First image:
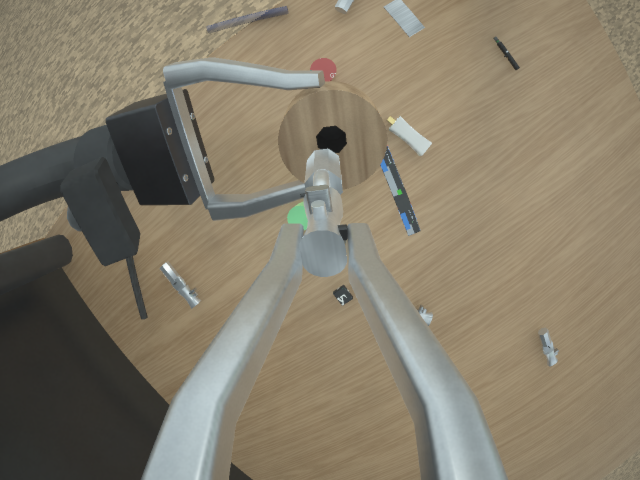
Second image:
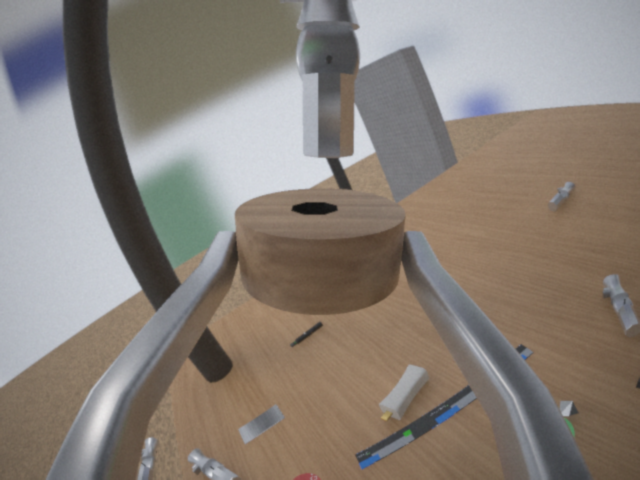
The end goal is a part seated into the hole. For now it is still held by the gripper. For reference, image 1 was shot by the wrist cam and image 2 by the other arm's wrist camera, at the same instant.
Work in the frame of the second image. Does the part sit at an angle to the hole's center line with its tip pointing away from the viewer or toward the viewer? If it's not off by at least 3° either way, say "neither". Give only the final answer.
neither
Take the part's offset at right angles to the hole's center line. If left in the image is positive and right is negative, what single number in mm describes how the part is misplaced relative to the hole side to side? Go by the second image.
-4.3 mm
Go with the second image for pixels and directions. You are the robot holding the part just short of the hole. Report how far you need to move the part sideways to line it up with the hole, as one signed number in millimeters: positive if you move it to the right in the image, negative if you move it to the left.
-4.3 mm
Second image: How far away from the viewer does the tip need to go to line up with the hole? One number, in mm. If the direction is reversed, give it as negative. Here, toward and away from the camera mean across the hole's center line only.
4.5
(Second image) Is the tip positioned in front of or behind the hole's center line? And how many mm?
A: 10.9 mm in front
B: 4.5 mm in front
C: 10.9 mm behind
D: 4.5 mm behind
B
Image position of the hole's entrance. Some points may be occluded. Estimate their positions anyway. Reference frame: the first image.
(331, 140)
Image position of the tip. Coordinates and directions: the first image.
(323, 163)
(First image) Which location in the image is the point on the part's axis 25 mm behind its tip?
(323, 188)
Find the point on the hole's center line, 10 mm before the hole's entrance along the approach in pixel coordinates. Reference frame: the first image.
(331, 147)
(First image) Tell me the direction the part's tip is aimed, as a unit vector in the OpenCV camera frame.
[0.01, -0.61, 0.79]
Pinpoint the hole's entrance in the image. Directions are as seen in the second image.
(314, 208)
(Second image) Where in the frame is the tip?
(328, 154)
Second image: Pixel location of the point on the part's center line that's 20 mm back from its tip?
(328, 89)
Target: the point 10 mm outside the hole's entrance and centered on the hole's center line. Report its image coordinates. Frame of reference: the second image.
(314, 178)
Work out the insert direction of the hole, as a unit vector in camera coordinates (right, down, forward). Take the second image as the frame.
[0.00, 0.93, 0.37]
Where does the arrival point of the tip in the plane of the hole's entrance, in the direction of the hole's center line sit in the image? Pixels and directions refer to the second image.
(327, 212)
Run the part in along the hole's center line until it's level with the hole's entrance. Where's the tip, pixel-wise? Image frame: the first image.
(323, 148)
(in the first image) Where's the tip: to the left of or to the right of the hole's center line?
left
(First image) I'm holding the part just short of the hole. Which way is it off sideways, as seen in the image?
Left.
